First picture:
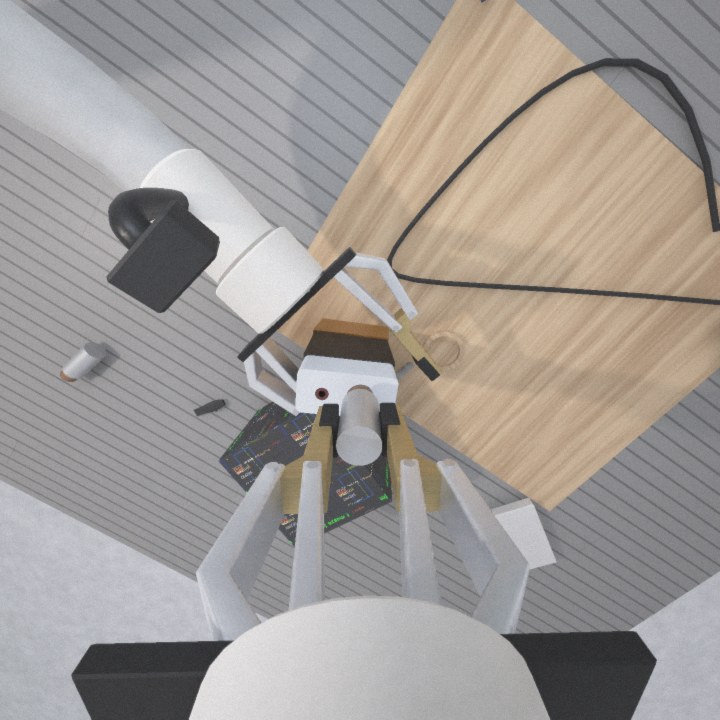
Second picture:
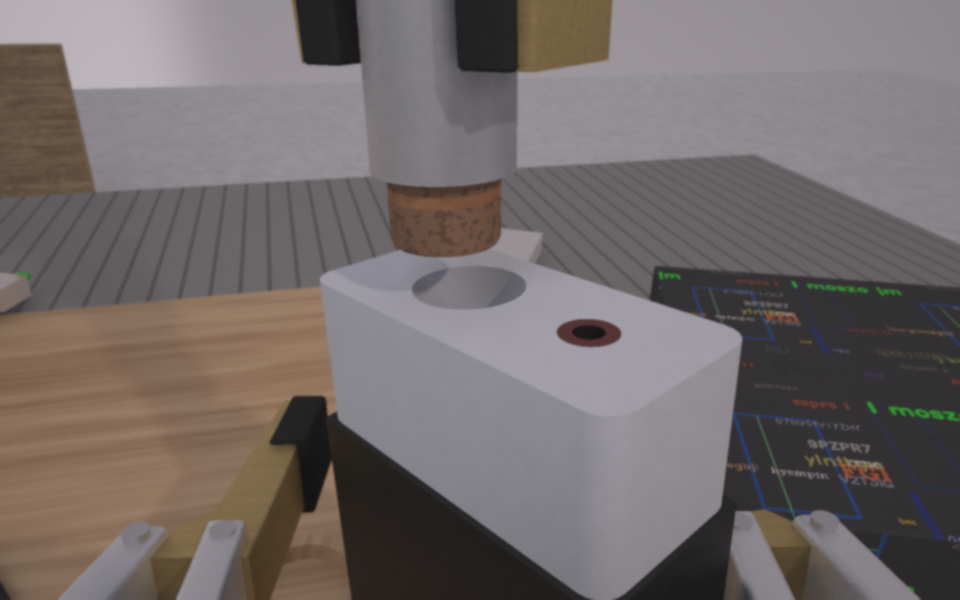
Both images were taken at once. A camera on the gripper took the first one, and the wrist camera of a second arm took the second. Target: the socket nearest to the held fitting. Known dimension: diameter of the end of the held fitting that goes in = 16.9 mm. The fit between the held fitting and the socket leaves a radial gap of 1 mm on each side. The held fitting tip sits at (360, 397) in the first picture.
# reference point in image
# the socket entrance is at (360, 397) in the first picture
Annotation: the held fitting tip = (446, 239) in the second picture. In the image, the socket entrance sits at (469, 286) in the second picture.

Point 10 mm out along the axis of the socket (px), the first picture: (360, 404)
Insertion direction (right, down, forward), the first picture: [-0.01, -0.33, 0.94]
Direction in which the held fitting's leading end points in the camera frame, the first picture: [0.01, -0.33, 0.94]
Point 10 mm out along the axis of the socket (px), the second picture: (466, 227)
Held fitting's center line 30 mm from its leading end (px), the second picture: (438, 30)
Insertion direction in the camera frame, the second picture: [0.03, 0.92, 0.40]
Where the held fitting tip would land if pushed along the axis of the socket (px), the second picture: (449, 295)
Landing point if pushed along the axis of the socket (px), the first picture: (360, 390)
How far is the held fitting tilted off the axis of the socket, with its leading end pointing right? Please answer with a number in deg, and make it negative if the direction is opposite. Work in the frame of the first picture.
1
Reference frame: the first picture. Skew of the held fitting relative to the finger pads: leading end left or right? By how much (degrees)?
Right, 2 deg
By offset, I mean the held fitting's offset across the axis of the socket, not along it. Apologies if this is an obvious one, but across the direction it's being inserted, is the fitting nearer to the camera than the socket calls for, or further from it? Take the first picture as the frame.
nearer
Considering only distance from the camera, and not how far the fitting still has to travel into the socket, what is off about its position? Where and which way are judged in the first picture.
It is too close to the camera
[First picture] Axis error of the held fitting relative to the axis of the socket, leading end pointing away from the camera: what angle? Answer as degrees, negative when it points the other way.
0
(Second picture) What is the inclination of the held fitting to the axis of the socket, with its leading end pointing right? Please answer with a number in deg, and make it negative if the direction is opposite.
-1
